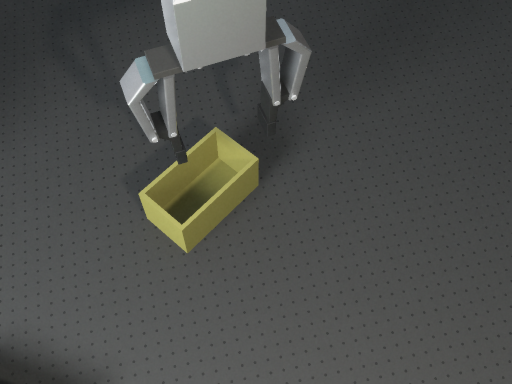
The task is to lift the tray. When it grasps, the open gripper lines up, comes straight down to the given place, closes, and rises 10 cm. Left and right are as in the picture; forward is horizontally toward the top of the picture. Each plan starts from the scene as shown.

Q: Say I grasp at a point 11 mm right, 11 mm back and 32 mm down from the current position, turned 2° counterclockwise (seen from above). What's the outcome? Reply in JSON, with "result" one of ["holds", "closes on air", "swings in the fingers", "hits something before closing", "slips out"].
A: {"result": "closes on air"}

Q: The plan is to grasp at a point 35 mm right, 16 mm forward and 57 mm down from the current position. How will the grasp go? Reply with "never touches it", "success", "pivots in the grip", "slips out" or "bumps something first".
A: success

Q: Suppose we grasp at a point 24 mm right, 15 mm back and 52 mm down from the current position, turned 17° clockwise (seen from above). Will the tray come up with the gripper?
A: Yes

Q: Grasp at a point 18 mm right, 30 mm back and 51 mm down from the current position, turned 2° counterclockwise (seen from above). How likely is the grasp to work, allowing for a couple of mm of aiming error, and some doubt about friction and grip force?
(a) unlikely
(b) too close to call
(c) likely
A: a

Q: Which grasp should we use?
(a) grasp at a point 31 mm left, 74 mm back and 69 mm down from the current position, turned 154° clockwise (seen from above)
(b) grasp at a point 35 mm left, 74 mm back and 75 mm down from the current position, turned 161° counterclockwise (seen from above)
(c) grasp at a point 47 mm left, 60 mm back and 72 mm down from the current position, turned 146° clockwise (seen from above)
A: (c)

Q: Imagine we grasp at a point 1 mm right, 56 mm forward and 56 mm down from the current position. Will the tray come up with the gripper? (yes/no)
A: no

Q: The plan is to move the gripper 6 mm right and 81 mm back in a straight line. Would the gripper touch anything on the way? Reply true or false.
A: false

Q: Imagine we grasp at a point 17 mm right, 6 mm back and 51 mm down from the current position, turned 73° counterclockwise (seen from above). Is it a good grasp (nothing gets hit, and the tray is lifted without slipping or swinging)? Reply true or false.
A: false

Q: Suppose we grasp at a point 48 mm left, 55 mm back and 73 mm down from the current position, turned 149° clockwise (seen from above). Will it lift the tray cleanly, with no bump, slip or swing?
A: Yes.
